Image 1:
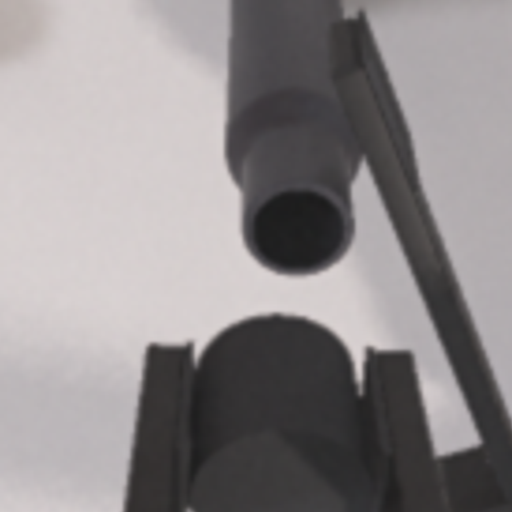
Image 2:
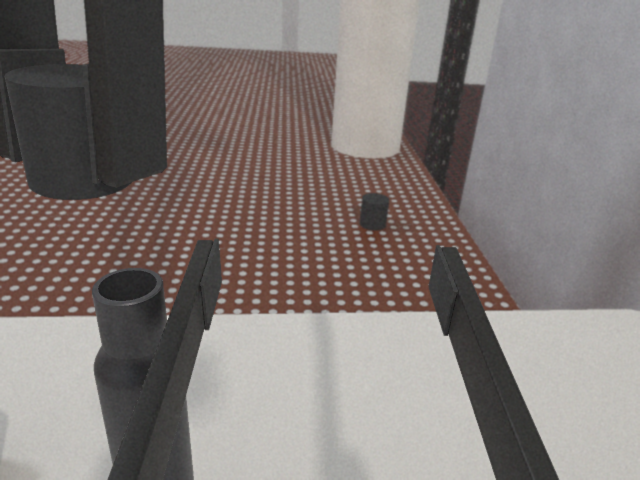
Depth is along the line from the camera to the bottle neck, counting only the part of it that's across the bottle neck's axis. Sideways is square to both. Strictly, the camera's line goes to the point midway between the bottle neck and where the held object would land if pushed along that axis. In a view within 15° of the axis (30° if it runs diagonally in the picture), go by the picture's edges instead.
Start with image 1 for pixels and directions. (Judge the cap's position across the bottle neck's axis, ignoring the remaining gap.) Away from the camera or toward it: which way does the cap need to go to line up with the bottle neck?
toward
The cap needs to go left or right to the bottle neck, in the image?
Right
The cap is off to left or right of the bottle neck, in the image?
Left
